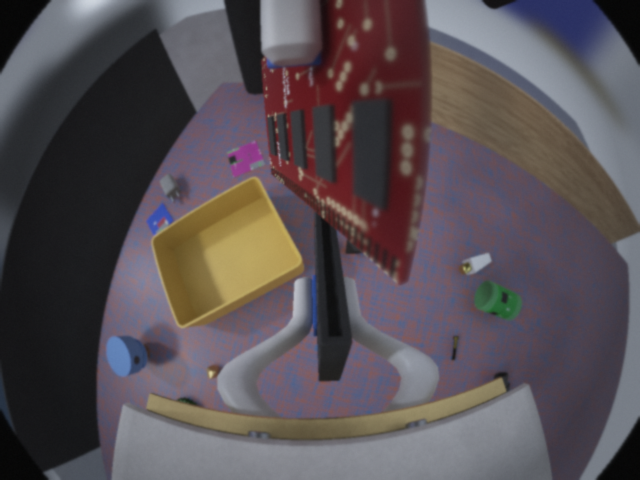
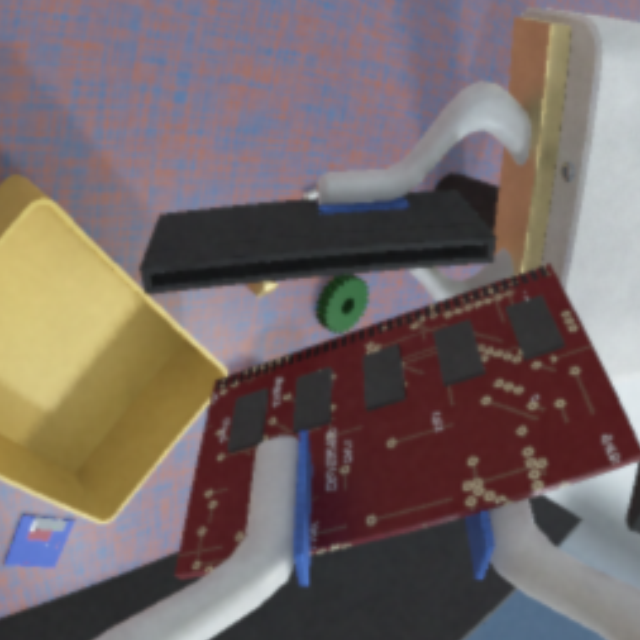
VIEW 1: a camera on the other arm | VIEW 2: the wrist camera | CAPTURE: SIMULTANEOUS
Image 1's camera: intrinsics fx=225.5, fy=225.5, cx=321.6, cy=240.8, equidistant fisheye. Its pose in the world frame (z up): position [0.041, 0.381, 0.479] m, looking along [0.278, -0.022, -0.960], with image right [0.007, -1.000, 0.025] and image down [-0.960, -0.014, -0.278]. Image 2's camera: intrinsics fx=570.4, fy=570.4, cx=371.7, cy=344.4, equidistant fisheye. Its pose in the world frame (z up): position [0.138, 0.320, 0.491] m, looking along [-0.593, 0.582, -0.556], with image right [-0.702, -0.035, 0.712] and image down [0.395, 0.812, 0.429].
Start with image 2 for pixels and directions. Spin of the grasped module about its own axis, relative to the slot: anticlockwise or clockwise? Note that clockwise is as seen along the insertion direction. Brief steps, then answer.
Across its leading end, its midline runs from (222, 379) to (542, 268)
Matched to the slot, that would run from (199, 330) to (543, 324)
So it's rolled about 23° anticlockwise
Answer: anticlockwise
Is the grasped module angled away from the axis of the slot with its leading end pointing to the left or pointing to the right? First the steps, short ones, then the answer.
Leading end at (373, 326)
30 mm back along its center line: (381, 438)
If it were straight, that would be at (406, 428)
The difference has a component of 27.1 px to the left
At about 6.11 px/mm, that's 27.1 / 6.11 = 4.4 mm
Its back end leans asin(4.4 / 30) = 8° that way, so its leading end points to the right
Answer: right
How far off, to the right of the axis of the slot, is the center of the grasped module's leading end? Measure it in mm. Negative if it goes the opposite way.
6.7
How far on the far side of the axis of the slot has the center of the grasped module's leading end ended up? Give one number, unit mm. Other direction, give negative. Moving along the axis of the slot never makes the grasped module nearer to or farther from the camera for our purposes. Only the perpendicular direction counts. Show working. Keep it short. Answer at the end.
Image 2: leading end at (373, 326), slot at (322, 263)
Image 1: leading end at (305, 201), slot at (326, 232)
Let g be the gap along the axis, d the offset away from image 2's camera, and s the offset to the right in image 2
s ≈ 6.7 mm
In image 2 it looks 14.9 mm out along the axis: 0.47 g + 0.88 d - 0.05 s = 14.9
In image 1 it looks 8.3 mm out along the axis: 0.8 g - 0.17 d - 0.57 s = 8.3
Solving: g = 16.9 mm, d = 8.3 mm
Answer: 8.3
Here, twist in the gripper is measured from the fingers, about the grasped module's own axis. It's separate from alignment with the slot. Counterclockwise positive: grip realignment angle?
-23°
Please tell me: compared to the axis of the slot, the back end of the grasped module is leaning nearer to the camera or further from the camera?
further
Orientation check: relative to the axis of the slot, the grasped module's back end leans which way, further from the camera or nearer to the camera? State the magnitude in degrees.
further, 2 degrees
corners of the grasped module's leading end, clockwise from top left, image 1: (272, 175), (276, 174), (400, 276), (392, 280)
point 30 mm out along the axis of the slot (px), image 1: (330, 146)
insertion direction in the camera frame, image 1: [-0.02, 0.78, 0.62]
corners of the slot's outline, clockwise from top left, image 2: (149, 274), (487, 244), (486, 256), (152, 287)
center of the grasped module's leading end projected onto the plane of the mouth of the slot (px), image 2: (360, 285)
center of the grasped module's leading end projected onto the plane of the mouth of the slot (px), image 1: (306, 248)
